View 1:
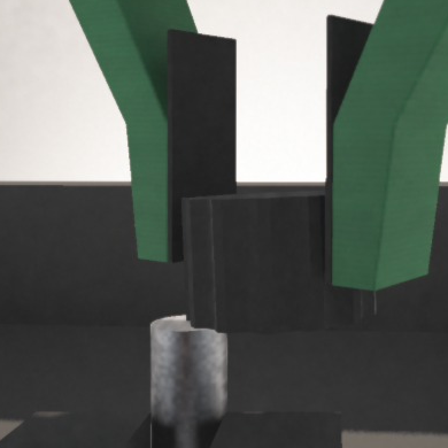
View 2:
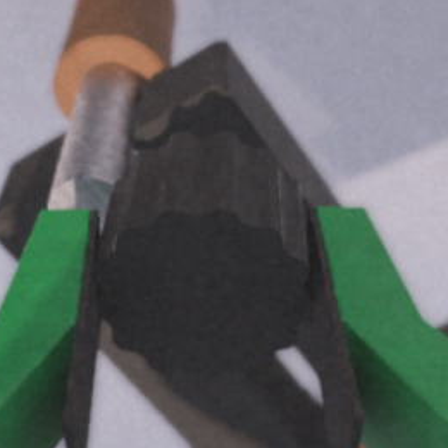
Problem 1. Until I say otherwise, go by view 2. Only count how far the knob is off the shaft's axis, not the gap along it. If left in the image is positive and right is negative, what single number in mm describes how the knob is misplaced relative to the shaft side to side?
-12.5 mm
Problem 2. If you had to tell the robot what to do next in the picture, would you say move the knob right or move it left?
I'd say move it left.
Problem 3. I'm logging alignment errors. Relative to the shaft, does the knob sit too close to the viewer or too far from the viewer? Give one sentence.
It sits too close to the viewer.
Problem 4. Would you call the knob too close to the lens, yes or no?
Yes
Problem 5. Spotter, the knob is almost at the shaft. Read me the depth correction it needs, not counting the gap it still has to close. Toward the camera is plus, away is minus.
-2.4 mm
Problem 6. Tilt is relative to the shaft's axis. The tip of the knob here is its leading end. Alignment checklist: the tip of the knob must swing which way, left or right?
left
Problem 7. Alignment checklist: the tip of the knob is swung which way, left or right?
right
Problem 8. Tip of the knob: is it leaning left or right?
Right.
